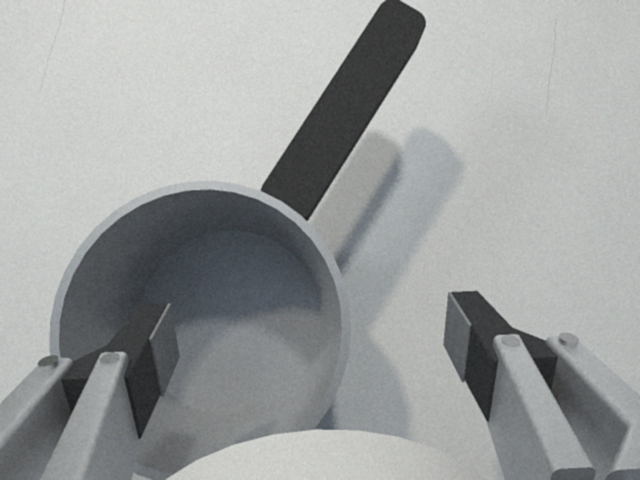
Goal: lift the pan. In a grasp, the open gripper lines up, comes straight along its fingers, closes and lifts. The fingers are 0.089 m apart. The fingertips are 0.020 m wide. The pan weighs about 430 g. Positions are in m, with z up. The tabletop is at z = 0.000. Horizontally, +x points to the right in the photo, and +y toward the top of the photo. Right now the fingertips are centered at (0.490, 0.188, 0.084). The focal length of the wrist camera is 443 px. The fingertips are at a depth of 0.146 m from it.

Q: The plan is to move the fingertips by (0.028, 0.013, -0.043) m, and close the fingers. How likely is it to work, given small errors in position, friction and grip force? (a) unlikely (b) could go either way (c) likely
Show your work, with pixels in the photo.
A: Open fingertips: (271, 292) and (477, 283)
Their height above the table: 0.041 m
Way in: clear.
The fingers overlap it by 0.030 m from their tips.
Width at the pads: 0.006 m
Once gripped, the pads press on it about 15° from head-on.
Weight: about 430 g
Center of mass: (229, 308)
The pads can hold that.
Answer: c

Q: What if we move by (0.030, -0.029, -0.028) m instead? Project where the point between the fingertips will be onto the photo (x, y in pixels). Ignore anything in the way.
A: (388, 396)

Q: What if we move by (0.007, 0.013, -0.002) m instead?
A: (333, 284)

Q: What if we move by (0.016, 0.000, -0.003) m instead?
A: (358, 324)

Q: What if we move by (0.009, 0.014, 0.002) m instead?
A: (338, 281)
